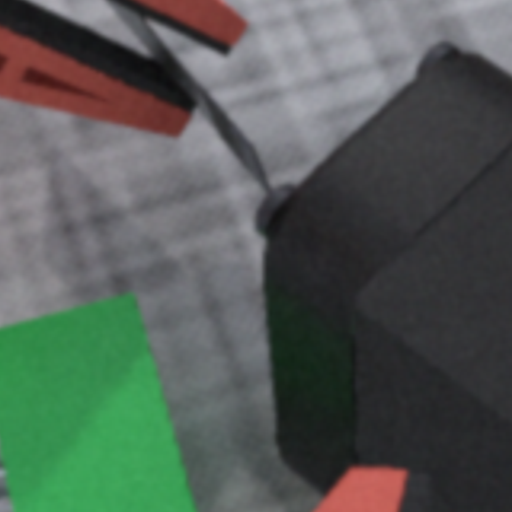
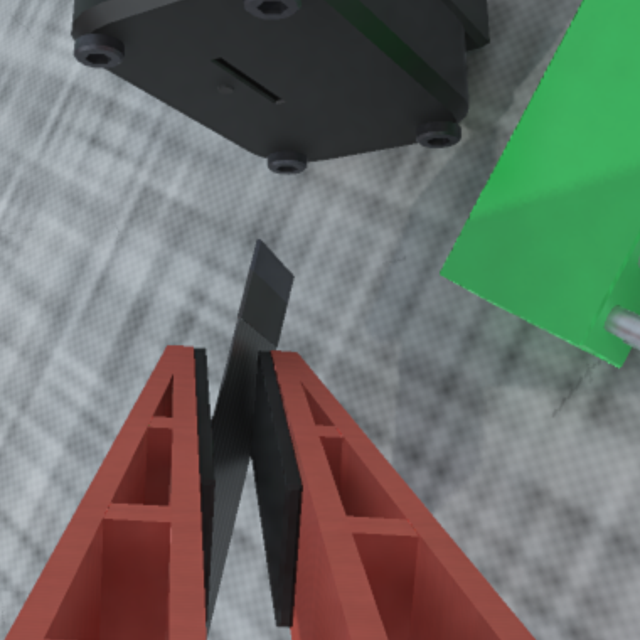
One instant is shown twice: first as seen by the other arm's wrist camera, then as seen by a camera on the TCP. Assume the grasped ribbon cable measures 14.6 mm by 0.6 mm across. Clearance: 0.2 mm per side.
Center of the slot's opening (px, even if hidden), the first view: [381, 227]
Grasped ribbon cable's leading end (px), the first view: [262, 172]
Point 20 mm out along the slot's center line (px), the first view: [247, 130]
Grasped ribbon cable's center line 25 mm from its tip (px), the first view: [139, 27]
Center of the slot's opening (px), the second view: [249, 82]
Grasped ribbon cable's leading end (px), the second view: [276, 258]
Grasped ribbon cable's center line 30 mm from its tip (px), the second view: [218, 494]
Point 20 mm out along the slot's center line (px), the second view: [245, 233]
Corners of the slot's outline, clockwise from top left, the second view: [212, 60], [220, 58], [283, 101], [276, 103]
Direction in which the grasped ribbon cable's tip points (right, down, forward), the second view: [0.27, -0.91, 0.32]
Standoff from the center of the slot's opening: 20.4 mm
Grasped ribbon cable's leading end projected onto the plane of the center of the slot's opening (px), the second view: [278, 113]
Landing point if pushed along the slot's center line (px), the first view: [393, 268]
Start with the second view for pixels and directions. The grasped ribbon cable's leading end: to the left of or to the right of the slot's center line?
Right
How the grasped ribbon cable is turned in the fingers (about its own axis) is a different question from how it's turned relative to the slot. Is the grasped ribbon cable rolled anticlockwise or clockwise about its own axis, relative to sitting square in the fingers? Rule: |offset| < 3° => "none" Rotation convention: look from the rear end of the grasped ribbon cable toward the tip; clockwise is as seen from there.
Anticlockwise
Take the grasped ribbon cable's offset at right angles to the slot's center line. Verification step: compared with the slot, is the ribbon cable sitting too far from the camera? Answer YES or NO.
YES
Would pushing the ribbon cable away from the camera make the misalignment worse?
Yes
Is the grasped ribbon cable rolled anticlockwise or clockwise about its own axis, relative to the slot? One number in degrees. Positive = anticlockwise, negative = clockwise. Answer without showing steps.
-13
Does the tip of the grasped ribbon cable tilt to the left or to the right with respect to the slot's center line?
Right
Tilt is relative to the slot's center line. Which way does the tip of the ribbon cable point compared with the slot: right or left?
Right
